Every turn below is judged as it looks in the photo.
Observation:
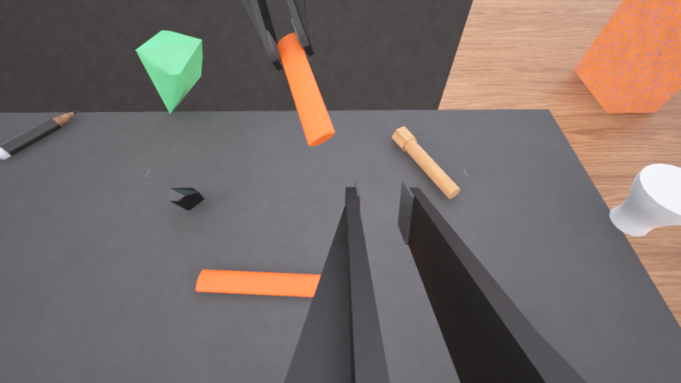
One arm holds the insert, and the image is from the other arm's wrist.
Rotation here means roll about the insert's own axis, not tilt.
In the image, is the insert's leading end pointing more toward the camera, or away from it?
toward

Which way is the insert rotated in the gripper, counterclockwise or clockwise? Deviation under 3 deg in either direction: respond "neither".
counterclockwise

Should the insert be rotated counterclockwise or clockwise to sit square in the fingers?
clockwise
